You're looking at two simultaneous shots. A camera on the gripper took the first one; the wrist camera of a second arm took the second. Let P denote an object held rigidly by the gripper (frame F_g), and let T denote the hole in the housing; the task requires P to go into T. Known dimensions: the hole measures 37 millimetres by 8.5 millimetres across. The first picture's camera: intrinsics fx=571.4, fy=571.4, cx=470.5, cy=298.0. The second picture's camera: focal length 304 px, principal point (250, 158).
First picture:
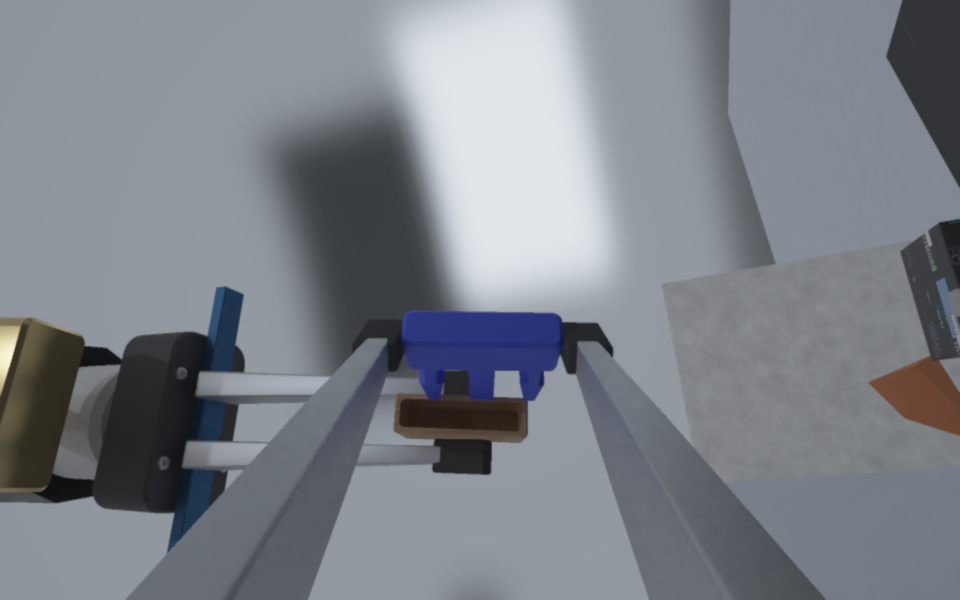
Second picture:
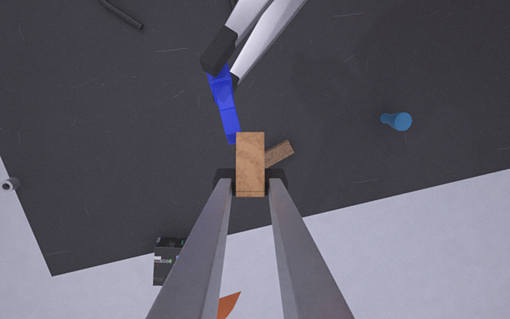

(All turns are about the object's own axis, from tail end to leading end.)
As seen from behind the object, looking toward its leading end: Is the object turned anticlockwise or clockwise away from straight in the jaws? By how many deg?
0°
